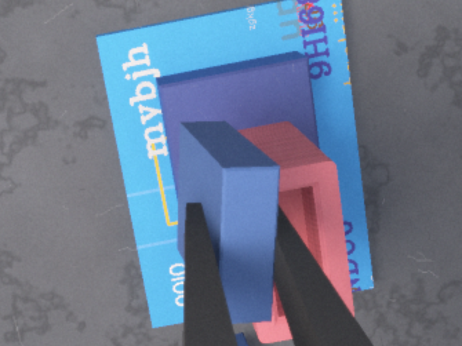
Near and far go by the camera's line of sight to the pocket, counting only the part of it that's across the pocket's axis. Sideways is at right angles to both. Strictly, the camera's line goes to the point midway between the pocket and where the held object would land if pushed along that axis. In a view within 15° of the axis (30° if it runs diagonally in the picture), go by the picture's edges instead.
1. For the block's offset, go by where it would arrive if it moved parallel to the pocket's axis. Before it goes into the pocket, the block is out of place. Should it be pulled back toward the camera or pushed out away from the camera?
Pushed out
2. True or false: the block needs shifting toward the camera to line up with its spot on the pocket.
False
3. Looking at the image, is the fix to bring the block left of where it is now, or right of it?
The fix is to bring it right.
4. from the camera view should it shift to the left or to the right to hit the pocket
to the right
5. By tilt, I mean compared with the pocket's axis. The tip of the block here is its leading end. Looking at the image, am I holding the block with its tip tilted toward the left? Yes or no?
Yes
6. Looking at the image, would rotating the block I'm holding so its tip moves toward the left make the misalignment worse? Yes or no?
Yes
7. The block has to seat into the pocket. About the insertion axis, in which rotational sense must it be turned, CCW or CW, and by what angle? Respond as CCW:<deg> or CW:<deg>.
CCW:11
